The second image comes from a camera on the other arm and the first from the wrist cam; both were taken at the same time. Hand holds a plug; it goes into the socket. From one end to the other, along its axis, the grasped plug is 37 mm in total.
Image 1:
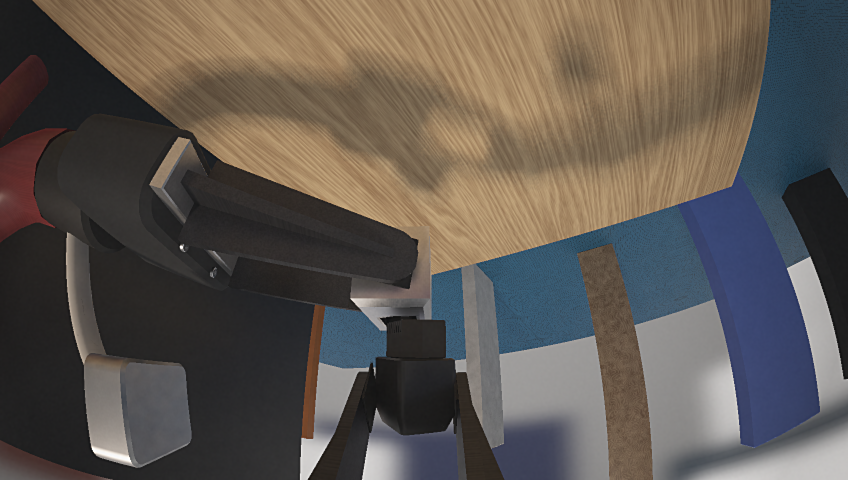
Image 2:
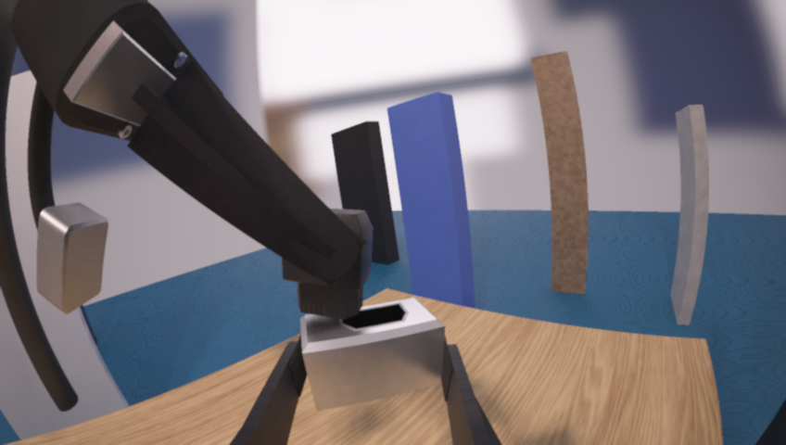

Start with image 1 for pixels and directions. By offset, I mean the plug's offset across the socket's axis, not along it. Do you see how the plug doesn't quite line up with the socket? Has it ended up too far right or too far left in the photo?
It's ended up too far right.
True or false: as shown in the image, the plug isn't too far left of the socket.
True
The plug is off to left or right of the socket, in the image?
Right
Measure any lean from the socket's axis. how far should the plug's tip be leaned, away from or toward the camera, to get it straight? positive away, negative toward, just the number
+6°
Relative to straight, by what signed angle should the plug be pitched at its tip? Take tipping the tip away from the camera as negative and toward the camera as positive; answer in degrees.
-6°
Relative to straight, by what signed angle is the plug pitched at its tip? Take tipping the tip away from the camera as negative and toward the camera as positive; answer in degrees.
+6°
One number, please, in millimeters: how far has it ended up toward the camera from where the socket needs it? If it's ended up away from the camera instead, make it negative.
+16.7 mm
